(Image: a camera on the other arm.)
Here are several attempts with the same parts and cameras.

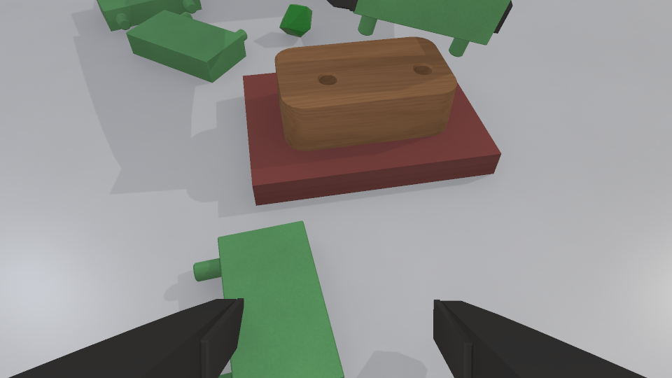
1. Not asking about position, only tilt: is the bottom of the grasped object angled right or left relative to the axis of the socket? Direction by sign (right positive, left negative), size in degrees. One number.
-13
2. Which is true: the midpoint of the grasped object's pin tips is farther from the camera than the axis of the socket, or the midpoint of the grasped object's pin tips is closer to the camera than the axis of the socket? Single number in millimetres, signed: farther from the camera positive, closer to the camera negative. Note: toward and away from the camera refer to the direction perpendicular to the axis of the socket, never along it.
15.1
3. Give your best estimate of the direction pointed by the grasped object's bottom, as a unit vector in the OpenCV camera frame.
[-0.25, 0.67, 0.70]
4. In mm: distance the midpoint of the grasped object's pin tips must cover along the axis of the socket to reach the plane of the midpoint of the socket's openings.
6.7 mm

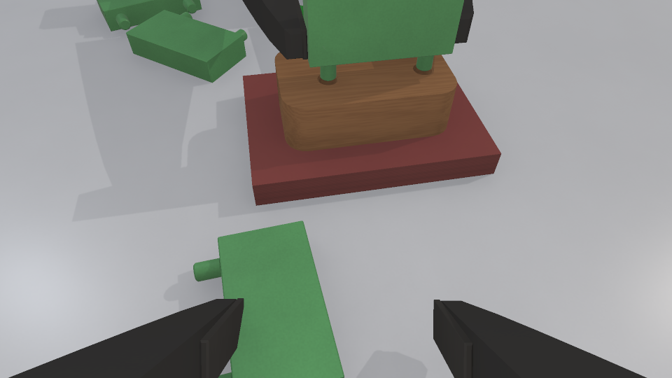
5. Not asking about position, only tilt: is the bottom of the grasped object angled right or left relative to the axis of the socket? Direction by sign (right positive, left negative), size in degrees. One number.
0
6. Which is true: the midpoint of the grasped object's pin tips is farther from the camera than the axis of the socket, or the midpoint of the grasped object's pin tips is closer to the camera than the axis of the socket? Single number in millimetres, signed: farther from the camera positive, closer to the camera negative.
0.0
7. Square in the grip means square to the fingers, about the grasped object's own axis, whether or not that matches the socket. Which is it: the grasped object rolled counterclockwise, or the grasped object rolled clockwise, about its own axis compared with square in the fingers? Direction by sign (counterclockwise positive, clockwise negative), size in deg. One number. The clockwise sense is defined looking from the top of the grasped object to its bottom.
0
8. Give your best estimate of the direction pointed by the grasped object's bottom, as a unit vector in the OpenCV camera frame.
[-0.01, 0.67, 0.74]
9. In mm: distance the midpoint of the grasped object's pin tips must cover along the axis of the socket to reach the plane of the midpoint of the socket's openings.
0.7 mm

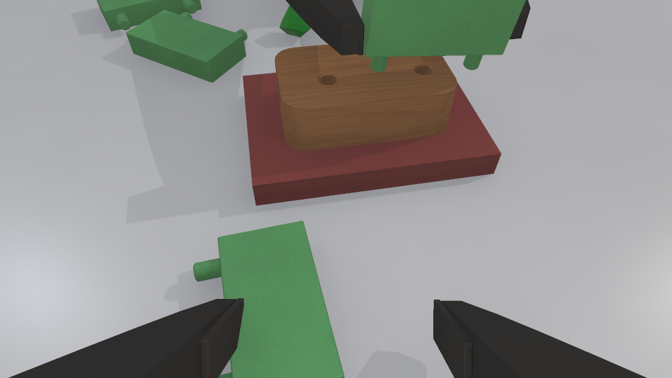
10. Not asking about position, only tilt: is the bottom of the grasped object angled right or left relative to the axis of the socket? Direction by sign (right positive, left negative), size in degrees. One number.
-5
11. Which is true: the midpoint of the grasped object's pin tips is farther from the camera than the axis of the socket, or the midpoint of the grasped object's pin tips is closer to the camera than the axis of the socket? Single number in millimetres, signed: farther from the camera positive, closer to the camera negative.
5.1
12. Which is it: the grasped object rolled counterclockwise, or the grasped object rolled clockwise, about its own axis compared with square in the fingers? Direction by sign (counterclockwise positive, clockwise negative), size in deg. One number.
0
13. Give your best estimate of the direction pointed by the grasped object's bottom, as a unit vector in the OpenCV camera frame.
[-0.10, 0.65, 0.75]
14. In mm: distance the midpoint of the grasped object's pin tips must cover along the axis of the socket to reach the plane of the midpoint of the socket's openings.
2.2 mm

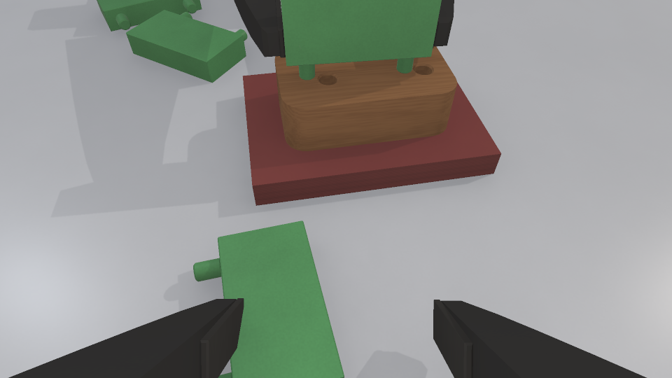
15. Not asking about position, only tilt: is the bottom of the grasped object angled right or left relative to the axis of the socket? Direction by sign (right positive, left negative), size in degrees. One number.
0
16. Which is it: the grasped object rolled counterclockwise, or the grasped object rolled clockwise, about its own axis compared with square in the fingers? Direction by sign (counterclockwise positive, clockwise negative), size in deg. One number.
0
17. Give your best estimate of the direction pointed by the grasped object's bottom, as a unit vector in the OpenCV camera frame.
[-0.01, 0.67, 0.74]
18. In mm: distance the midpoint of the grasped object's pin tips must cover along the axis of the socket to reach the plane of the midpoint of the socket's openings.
0.2 mm

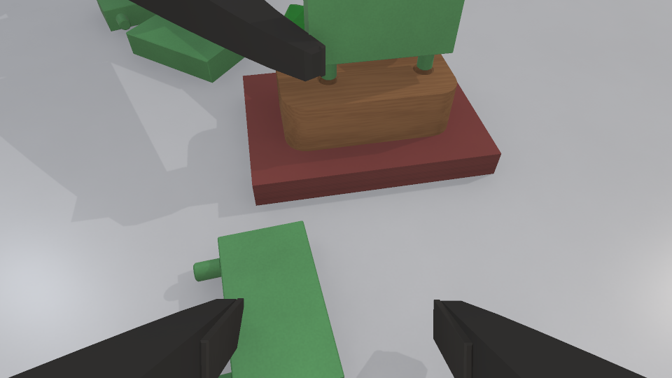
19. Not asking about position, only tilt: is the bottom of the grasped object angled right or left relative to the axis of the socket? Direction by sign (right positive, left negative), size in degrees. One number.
0
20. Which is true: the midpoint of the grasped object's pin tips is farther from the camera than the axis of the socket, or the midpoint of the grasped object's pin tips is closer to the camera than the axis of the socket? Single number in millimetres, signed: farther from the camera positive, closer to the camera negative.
0.0
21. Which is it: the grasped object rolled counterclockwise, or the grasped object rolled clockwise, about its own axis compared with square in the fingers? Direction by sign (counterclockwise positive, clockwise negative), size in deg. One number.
-27
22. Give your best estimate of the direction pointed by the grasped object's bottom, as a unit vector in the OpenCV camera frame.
[-0.01, 0.67, 0.74]
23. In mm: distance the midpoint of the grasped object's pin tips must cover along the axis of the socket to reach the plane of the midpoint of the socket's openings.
1.1 mm
